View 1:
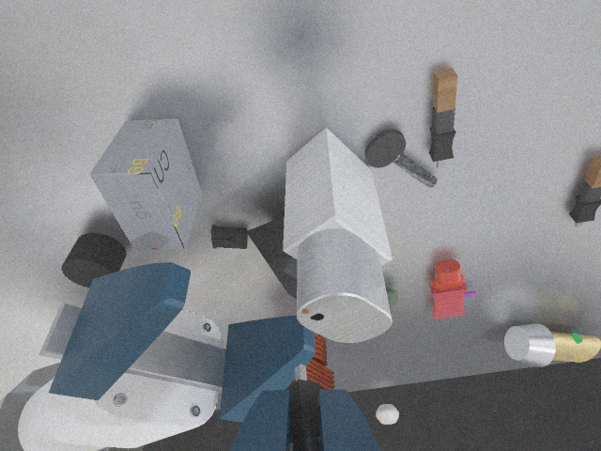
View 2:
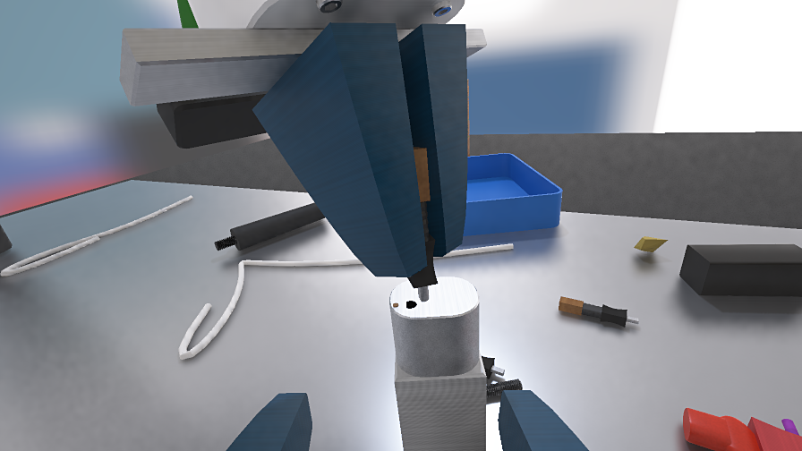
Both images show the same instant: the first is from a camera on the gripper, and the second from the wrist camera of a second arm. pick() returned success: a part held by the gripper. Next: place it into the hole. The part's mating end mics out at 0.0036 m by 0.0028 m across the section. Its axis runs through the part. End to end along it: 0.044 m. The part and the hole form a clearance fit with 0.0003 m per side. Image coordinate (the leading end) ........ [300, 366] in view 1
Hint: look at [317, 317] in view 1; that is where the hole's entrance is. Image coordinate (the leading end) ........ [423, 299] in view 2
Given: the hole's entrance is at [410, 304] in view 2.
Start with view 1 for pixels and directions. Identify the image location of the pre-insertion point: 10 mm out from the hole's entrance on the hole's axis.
[318, 348]
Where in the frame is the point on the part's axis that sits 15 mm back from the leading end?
[303, 418]
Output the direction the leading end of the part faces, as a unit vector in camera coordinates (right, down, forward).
[-0.07, -0.66, 0.75]
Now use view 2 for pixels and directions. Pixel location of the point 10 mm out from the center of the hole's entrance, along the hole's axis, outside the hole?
[408, 279]
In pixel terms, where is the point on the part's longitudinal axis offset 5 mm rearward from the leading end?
[421, 284]
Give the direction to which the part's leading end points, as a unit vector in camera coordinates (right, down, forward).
[0.09, 0.95, 0.31]
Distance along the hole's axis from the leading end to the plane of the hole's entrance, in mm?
11 mm
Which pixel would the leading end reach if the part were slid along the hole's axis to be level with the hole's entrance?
[425, 327]
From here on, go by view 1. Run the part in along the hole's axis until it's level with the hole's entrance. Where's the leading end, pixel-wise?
[300, 335]
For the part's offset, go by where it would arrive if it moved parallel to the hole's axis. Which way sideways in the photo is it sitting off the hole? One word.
left
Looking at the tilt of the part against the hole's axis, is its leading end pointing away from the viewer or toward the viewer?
away
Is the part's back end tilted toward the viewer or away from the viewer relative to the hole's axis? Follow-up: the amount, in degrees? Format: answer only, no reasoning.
toward, 4.4 deg
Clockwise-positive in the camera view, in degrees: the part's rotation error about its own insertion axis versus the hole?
-14.8°
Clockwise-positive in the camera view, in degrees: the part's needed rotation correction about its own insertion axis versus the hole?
14.8°
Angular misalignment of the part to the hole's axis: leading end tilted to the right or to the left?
left
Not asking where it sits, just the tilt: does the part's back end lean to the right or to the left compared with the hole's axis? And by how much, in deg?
right, 4.2 deg
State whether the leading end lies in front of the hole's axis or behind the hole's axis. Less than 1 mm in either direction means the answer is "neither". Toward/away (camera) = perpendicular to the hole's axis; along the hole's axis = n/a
behind
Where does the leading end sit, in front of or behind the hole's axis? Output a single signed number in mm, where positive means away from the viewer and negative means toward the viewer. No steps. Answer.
12
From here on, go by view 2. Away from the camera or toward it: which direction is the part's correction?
Away from the camera.
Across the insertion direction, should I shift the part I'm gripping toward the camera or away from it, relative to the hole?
I should shift it away from the camera.
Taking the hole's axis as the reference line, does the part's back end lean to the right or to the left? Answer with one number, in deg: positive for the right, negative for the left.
-0.1
